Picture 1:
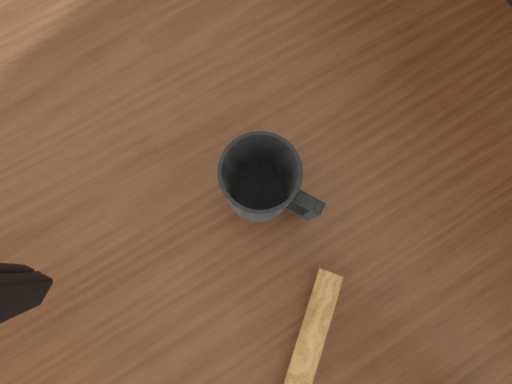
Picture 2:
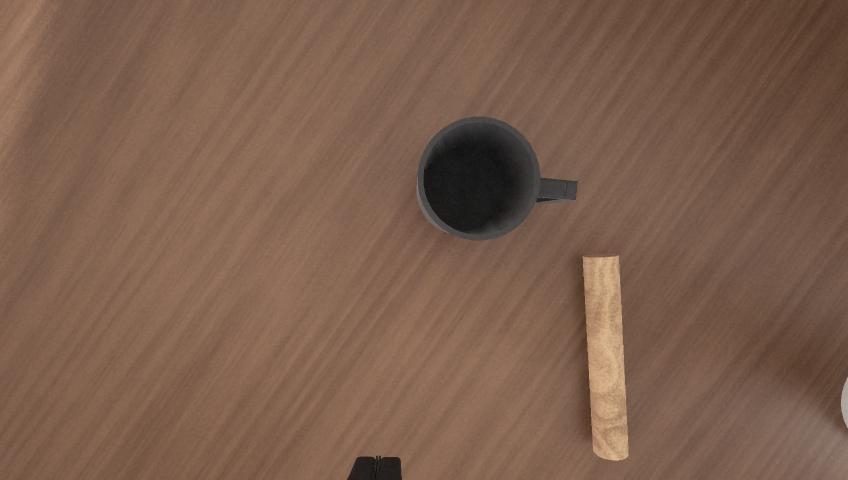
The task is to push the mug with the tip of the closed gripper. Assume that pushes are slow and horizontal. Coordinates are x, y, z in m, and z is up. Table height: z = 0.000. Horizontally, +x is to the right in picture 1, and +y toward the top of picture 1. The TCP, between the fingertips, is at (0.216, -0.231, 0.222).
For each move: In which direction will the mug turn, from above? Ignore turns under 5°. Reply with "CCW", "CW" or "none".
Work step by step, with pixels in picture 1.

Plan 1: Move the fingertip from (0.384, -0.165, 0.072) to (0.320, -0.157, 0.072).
Center of mass: (264, 187)
Path: (345, 187) to (277, 179)
Looking along the push, its line passes 0.002 m right of the center of mass.
That leaves almost no lever to turn it.
Answer: none
